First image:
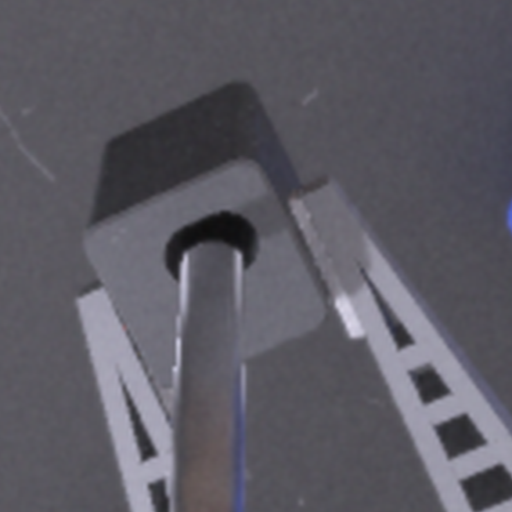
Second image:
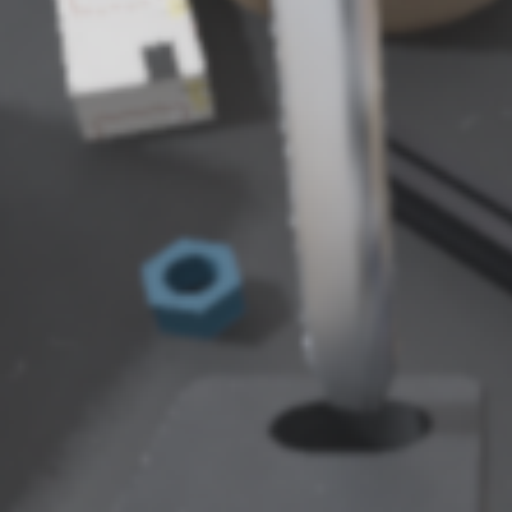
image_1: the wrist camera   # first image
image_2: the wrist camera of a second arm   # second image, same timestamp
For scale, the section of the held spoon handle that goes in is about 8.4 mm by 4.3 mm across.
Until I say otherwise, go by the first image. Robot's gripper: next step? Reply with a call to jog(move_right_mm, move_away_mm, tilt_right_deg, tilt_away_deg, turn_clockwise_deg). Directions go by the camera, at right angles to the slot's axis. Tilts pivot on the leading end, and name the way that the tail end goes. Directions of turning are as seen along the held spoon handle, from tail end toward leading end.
jog(-0.2, 0.7, 1, -2, -25)
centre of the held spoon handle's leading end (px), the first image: (212, 250)
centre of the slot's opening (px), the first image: (211, 250)
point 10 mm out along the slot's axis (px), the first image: (211, 276)
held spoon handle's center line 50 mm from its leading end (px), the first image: (208, 421)
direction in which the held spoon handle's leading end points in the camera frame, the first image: [0.02, -0.37, 0.93]
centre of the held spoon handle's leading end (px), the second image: (356, 402)
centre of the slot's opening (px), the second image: (351, 425)
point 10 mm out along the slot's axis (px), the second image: (345, 318)
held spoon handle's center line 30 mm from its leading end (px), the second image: (328, 56)
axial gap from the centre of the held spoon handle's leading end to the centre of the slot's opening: 1.9 mm
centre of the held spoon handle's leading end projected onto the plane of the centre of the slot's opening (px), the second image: (357, 422)
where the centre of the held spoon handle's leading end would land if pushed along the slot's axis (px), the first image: (212, 245)
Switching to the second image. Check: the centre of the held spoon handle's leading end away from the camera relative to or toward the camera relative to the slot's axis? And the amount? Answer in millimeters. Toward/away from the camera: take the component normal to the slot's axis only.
away, 0.5 mm
